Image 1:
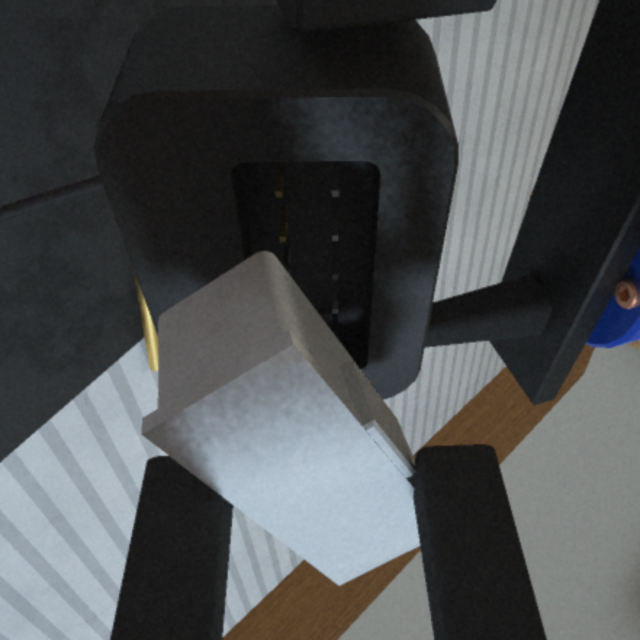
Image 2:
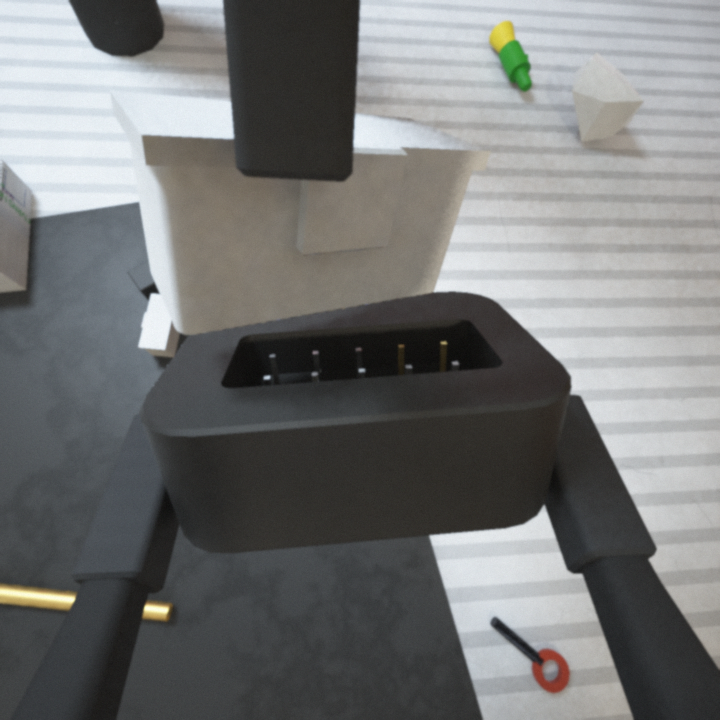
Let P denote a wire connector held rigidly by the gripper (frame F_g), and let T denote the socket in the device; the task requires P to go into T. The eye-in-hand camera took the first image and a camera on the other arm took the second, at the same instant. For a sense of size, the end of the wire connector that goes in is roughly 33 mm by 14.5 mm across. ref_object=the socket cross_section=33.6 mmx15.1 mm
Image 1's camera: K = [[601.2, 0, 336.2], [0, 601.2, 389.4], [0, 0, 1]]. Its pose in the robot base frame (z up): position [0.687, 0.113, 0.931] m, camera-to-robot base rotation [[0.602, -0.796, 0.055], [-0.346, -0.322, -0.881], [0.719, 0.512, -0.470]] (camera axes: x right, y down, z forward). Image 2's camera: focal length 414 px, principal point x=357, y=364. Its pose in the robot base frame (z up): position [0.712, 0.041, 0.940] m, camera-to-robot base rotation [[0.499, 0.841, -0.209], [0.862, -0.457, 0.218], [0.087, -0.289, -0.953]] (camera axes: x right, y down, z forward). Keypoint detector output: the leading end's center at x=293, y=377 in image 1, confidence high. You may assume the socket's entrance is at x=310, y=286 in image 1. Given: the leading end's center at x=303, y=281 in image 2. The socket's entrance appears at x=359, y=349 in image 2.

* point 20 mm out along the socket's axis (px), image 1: x=310, y=425
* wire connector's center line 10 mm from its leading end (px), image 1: x=307, y=436
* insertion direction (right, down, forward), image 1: [-0.02, -0.81, 0.59]
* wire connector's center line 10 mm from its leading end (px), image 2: x=310, y=201
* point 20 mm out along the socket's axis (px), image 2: x=350, y=184
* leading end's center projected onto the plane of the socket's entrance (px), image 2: x=311, y=345
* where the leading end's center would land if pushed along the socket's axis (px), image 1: x=294, y=322

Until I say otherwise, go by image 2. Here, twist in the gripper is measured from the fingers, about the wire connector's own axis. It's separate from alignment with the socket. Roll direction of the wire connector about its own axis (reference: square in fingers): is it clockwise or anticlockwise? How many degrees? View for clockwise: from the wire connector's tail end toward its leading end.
29° anticlockwise

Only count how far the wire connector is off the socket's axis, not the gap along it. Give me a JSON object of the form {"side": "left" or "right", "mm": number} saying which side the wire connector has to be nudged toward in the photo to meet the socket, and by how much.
{"side": "right", "mm": 6}

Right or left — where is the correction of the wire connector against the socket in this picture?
Right

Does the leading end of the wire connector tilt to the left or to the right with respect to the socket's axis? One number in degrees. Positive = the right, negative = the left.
-11

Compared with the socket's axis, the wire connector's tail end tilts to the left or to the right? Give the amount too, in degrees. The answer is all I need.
11° right

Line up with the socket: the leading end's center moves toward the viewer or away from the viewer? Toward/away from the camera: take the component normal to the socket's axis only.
toward

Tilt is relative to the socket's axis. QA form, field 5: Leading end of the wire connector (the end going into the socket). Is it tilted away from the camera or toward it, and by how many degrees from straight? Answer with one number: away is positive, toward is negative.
11°

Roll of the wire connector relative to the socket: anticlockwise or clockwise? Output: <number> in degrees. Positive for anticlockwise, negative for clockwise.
28

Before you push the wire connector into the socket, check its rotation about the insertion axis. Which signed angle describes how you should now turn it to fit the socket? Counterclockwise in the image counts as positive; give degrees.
-28°
